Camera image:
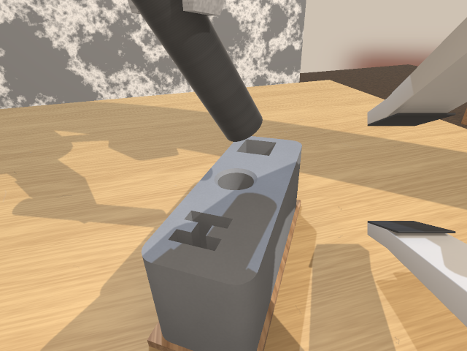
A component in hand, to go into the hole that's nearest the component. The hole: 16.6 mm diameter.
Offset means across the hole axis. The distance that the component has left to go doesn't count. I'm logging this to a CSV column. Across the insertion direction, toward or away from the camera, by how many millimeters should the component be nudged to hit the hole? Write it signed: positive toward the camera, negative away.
-5.9
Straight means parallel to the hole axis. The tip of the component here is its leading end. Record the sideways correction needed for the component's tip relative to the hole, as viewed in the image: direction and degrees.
Left, 26°
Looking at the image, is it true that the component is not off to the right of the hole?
No
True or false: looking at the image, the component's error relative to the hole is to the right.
True
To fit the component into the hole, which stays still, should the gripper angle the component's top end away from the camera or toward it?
Angle the top end 17 degrees away from the camera.
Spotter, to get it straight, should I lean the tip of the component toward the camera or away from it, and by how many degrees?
Toward the camera, 17°
